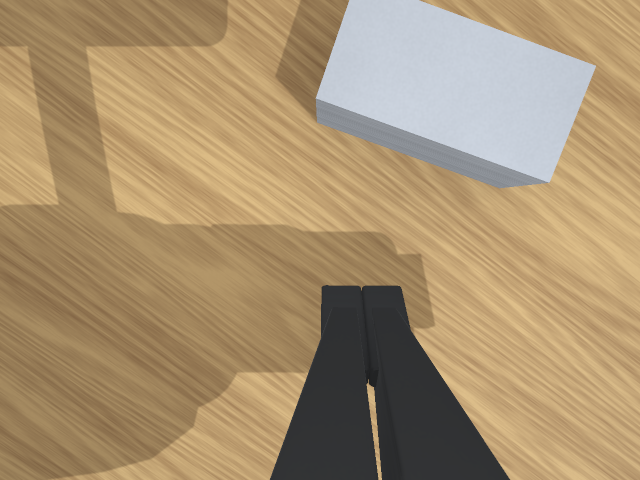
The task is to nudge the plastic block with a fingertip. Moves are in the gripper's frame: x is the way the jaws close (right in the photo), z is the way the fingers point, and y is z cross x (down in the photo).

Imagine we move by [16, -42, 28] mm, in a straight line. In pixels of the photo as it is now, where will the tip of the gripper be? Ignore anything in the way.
[428, 90]

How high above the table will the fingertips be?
18 mm

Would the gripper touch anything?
Yes

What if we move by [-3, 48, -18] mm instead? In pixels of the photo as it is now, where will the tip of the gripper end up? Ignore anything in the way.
[343, 453]

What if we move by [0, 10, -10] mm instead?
[360, 351]

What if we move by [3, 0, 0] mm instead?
[372, 295]
